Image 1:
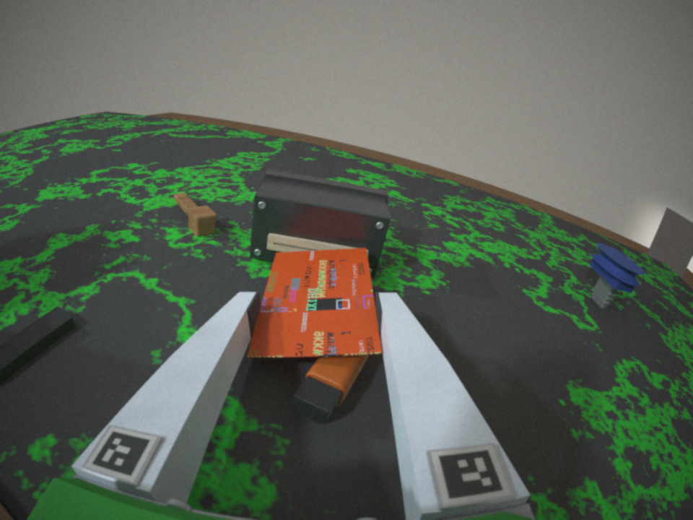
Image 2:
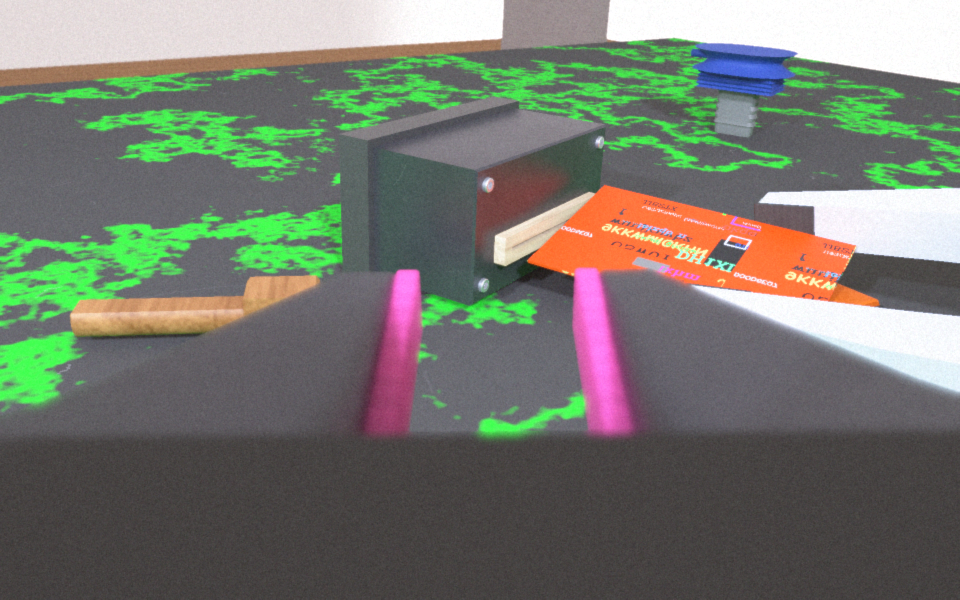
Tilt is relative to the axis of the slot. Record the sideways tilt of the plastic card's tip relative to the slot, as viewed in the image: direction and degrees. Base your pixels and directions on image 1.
Left, 2°
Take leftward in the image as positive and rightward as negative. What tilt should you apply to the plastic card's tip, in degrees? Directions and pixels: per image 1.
-2°
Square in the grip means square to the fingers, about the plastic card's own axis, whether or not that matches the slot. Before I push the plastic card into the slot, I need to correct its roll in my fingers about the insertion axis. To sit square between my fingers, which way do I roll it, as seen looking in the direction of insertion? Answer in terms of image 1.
Clockwise
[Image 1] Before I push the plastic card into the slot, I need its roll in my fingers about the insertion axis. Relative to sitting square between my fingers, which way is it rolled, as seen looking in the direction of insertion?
Counterclockwise
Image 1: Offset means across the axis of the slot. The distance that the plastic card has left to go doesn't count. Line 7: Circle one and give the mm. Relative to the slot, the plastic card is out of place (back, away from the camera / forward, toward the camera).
Forward, toward the camera, 2.4 mm
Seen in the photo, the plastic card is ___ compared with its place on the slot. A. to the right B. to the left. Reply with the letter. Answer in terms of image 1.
A
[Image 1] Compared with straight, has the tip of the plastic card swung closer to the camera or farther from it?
closer
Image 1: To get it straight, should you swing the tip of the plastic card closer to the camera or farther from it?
farther
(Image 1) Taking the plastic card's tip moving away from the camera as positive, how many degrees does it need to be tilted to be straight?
2°
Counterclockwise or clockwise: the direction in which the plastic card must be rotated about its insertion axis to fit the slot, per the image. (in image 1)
clockwise
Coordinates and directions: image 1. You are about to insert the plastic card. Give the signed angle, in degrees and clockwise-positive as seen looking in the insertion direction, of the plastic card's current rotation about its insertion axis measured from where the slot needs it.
-13°
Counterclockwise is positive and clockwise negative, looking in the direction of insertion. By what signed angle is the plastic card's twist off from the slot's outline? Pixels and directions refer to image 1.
+13°
